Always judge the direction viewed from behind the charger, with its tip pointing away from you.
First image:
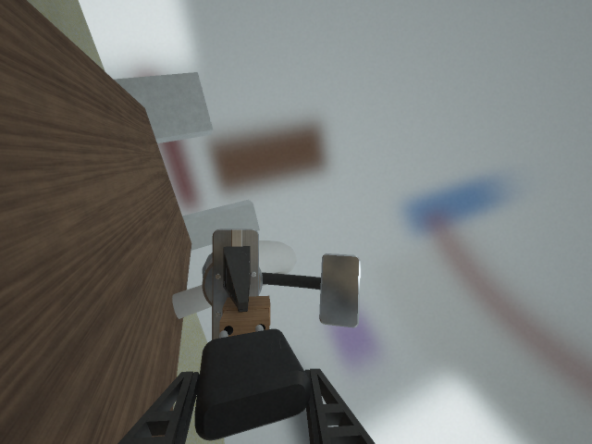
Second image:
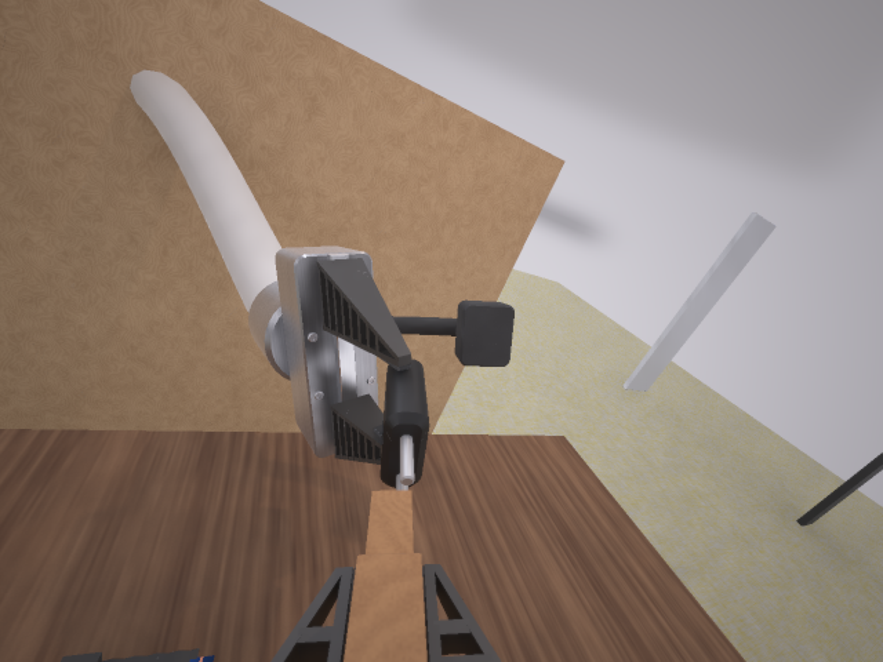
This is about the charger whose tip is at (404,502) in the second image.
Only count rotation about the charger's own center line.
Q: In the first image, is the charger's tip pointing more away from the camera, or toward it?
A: Away

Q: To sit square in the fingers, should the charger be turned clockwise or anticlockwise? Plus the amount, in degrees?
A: 5° clockwise
